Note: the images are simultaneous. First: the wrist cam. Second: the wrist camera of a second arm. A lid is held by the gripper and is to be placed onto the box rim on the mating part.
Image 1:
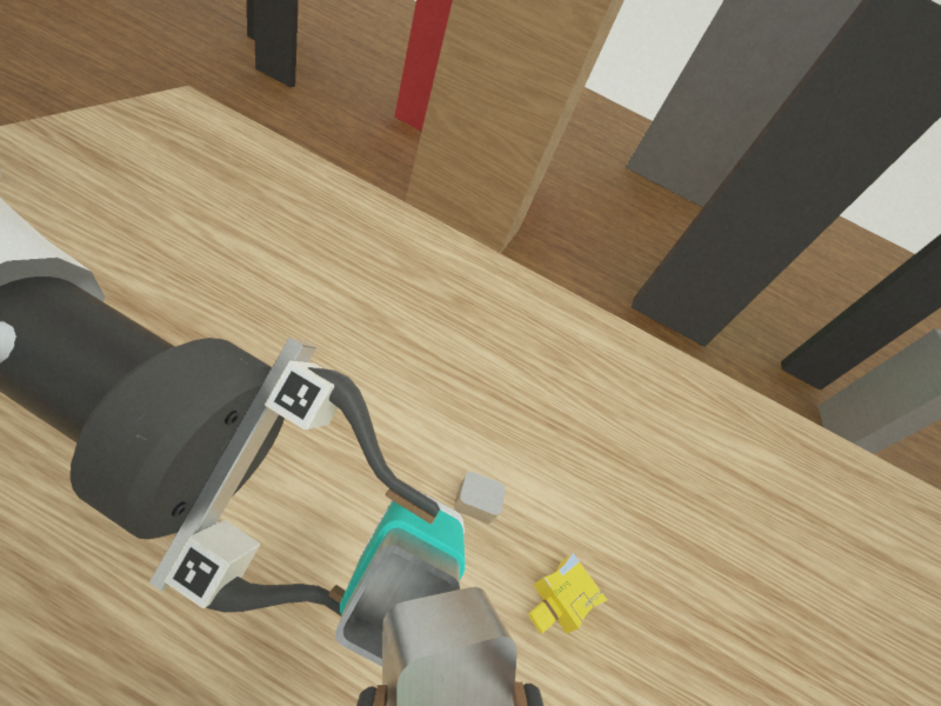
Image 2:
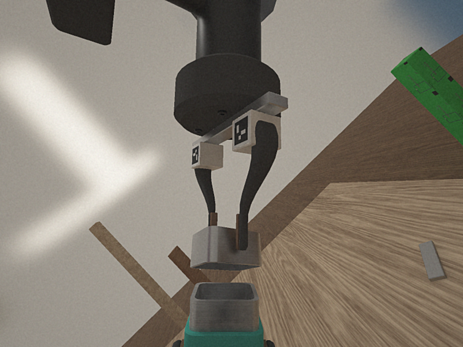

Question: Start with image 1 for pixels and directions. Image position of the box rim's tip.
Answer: x=397, y=611

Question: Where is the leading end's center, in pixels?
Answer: x=435, y=652

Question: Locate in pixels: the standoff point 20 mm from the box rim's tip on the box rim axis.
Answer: x=387, y=659

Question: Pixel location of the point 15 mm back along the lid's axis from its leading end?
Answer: x=453, y=702

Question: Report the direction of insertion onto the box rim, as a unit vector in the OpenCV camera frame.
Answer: [-0.04, -0.01, 1.00]

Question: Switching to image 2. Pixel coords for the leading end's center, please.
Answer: x=225, y=267

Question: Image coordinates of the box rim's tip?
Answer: x=224, y=290

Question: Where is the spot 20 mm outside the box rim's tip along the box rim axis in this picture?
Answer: x=225, y=249

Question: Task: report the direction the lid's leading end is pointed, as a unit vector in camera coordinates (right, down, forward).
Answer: [0.01, 0.87, -0.49]

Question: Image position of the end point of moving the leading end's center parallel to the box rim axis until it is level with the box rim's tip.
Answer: x=225, y=282

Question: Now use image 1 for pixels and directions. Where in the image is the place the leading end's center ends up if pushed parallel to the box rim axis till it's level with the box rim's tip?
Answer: x=437, y=633

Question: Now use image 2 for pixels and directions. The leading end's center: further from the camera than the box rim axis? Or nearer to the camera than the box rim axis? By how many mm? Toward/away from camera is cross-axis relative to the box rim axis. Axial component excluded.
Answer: further, 12.8 mm

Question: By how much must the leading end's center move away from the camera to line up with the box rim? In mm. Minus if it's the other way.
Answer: -12.8

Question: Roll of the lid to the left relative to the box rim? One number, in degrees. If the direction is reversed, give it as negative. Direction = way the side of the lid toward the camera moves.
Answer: -29

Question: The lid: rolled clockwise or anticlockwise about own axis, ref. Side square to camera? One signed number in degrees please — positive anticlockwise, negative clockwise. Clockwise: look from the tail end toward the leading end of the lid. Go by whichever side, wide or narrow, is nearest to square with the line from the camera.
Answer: 29

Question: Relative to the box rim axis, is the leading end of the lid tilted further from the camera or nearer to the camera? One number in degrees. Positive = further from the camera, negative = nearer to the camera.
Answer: -21

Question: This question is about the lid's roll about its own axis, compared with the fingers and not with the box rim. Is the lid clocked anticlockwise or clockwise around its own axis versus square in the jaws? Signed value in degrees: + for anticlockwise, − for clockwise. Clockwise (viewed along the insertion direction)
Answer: -2

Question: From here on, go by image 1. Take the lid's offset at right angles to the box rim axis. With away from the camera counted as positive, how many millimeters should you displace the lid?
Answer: -5.1 mm
